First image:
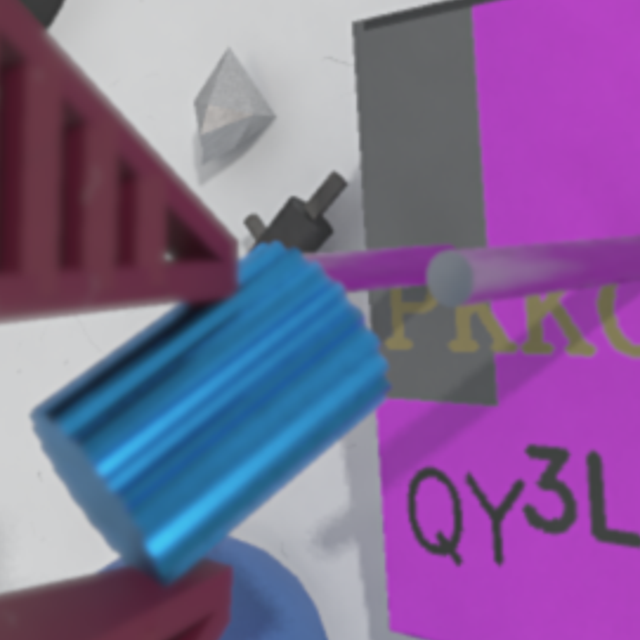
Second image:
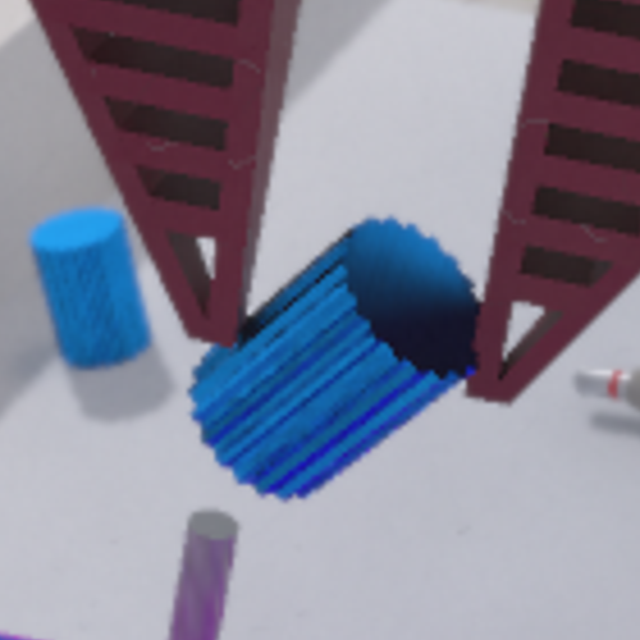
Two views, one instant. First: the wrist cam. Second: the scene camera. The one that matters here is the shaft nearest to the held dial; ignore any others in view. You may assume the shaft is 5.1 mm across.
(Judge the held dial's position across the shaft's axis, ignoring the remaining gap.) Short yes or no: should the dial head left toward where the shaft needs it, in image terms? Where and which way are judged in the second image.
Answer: Yes
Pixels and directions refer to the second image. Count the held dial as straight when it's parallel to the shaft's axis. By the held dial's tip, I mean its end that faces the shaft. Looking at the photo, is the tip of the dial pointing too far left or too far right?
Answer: It's pointing too far left.
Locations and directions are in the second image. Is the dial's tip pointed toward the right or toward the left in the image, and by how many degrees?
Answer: Toward the left, 29°
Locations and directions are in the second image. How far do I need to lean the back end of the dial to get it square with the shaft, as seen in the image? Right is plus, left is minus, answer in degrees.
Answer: -29°
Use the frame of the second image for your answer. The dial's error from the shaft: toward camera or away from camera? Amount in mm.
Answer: Toward camera, 3.4 mm.
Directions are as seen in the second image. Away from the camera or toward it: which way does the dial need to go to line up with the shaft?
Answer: away
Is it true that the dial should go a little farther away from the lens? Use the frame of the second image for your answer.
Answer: Yes
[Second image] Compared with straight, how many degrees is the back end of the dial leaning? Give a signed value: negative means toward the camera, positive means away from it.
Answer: -18°
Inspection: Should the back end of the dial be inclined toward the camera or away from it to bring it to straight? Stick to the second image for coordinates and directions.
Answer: The back end should be inclined 18° away from the camera.
